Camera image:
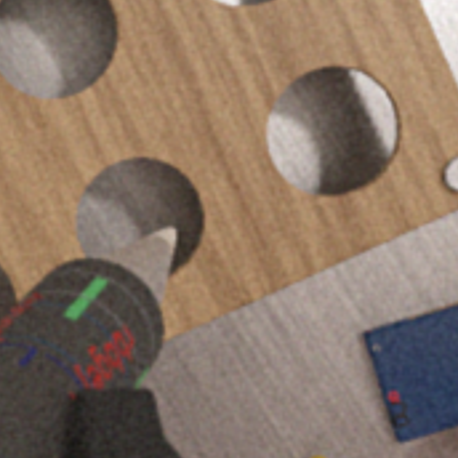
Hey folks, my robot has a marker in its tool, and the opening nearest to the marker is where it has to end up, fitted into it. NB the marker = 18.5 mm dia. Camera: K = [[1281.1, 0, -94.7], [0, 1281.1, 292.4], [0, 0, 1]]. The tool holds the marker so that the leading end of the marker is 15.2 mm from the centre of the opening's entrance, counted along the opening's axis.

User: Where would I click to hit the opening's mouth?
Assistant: (140, 221)
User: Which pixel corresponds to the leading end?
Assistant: (170, 232)
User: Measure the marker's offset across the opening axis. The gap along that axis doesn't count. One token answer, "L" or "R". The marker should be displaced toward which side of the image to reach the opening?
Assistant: L
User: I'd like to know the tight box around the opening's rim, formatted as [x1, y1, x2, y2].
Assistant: [75, 157, 205, 285]
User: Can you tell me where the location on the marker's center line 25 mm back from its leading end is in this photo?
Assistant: (125, 287)
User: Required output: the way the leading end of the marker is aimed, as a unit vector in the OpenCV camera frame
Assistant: [0.43, -0.35, 0.83]
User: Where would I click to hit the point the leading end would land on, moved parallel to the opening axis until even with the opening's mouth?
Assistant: (160, 225)
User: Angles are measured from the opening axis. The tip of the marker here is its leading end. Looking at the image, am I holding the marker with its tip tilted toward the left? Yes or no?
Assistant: No
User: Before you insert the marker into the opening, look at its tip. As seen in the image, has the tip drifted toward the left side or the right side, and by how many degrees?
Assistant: The right side, 20 degrees
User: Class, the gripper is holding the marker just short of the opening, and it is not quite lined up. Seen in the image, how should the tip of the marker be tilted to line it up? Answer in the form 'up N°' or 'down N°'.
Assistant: down 14°
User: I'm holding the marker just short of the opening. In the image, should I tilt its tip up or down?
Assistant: Down
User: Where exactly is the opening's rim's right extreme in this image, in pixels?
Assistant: (205, 222)
